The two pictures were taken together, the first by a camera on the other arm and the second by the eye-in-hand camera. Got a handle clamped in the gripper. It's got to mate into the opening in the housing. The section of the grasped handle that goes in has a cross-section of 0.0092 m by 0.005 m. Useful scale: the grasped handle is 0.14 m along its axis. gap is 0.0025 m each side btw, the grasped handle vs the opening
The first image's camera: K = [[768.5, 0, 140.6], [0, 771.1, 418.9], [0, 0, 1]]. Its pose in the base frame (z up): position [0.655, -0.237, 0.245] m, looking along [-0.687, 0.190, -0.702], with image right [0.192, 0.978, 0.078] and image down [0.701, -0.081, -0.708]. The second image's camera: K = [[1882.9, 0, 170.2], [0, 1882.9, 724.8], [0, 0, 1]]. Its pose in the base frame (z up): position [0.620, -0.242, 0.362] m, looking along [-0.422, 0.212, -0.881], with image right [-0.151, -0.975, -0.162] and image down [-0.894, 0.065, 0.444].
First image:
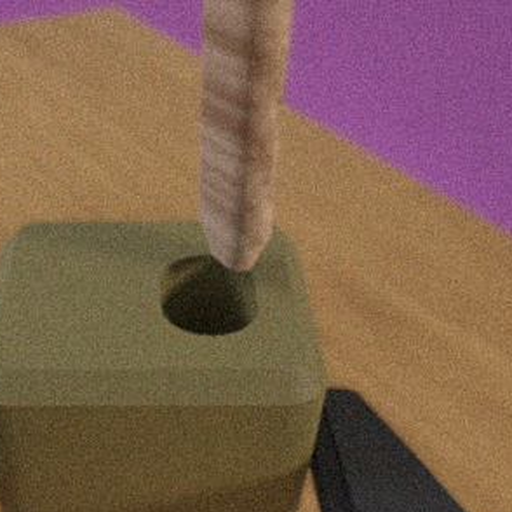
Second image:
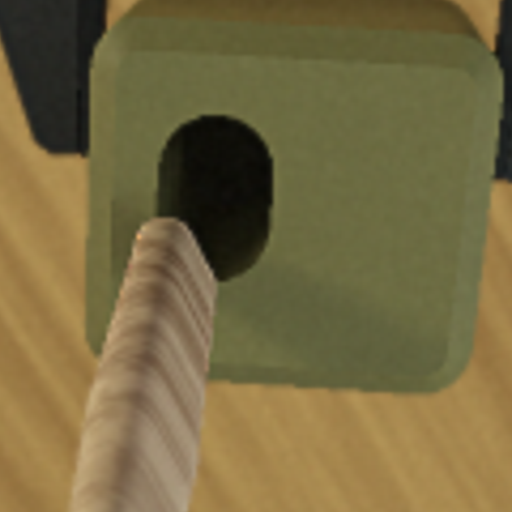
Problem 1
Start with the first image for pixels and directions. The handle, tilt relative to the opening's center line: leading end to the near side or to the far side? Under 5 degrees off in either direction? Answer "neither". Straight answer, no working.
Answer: neither
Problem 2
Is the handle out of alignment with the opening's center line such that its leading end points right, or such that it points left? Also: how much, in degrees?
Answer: 1 degree right
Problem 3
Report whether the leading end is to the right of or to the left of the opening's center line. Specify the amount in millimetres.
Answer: 2.2 mm right
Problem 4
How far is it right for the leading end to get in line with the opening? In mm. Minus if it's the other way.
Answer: -2.2
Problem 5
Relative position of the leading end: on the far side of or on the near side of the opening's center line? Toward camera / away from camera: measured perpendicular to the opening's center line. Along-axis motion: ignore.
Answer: Far side
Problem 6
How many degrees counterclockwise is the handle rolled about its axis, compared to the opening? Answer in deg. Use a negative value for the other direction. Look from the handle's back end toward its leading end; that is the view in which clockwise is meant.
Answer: +31
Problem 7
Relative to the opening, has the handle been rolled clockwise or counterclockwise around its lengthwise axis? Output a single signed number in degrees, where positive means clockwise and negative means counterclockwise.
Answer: -31
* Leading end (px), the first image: [232, 257]
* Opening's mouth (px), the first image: [208, 293]
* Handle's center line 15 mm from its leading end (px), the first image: [240, 121]
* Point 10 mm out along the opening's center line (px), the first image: [213, 207]
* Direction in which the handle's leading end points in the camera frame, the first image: [0.03, 0.71, 0.70]
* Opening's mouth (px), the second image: [214, 199]
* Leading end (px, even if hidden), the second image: [178, 257]
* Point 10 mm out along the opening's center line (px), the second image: [207, 223]
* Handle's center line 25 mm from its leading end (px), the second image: [162, 334]
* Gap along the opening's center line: 1.1 mm
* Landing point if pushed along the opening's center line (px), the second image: [179, 254]
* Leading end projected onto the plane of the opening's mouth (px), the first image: [231, 266]
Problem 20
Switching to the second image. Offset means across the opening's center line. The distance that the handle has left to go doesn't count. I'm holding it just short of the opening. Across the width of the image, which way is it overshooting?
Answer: To the left.
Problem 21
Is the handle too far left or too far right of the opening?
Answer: left
